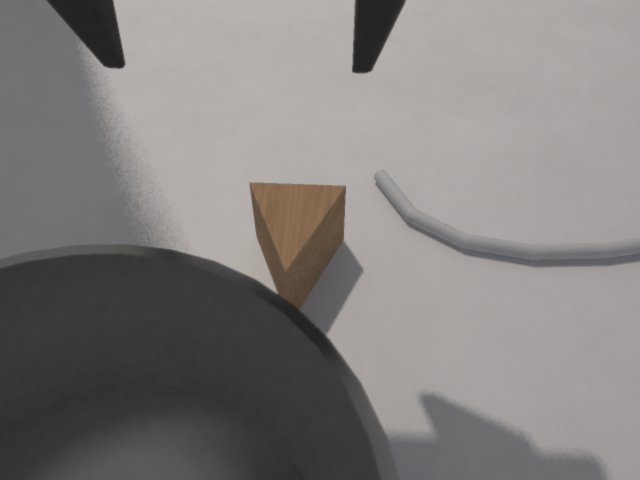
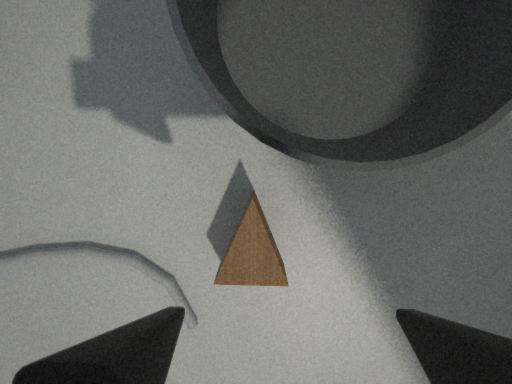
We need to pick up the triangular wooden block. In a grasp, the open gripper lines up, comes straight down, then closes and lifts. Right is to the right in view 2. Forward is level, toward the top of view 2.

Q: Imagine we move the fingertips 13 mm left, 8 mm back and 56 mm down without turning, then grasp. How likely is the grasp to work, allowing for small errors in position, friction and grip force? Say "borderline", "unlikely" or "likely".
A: unlikely

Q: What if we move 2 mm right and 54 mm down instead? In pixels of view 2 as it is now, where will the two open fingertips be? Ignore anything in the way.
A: (216, 250) and (351, 251)

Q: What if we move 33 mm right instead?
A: (293, 312) and (505, 314)
